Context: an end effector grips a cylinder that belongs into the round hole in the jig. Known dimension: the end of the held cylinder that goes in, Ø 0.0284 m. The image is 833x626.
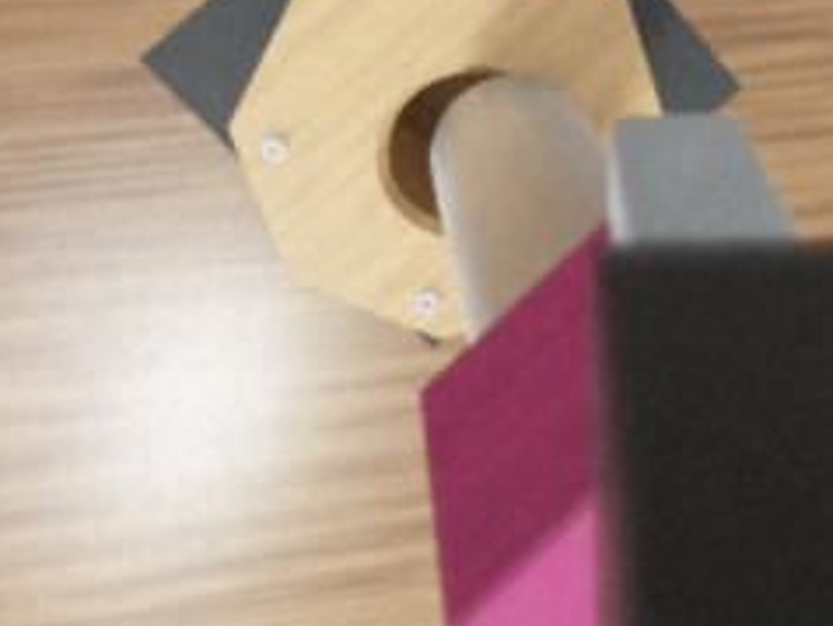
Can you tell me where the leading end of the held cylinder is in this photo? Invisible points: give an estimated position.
(511, 152)
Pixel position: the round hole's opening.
(468, 153)
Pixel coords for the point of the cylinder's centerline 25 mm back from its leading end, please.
(539, 214)
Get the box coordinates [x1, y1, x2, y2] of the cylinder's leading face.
[431, 75, 588, 227]
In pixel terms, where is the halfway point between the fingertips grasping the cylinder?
(671, 456)
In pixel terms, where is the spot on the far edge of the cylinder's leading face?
(521, 226)
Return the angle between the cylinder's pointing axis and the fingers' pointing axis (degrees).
12.7
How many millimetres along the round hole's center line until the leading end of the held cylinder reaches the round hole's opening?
2.4 mm
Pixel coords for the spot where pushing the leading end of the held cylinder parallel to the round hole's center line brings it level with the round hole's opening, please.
(510, 147)
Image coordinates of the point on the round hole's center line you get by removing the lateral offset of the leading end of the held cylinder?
(469, 159)
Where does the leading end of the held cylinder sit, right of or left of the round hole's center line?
Right
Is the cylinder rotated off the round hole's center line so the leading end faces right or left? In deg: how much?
5.5 degrees left
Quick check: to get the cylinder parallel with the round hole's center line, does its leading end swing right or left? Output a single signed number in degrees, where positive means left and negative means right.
-5.5
